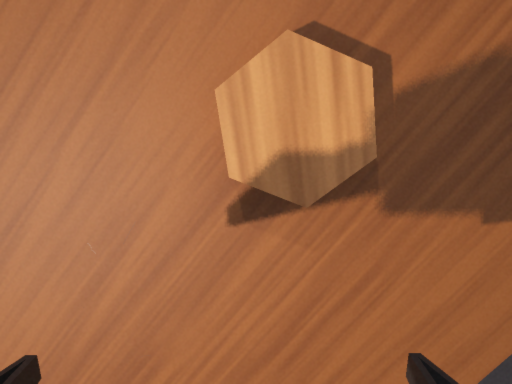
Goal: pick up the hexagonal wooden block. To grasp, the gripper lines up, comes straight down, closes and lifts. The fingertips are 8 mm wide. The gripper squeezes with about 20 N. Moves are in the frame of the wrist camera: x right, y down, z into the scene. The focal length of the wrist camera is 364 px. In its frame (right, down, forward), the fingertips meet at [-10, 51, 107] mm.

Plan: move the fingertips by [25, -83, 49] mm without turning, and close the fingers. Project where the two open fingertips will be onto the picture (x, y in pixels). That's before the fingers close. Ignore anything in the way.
[166, 117] and [418, 116]

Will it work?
Yes.

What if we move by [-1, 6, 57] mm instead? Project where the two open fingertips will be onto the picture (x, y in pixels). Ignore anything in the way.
[113, 320] and [353, 318]

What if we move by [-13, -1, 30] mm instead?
[53, 325] and [340, 324]

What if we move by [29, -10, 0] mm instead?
[139, 331] and [507, 329]
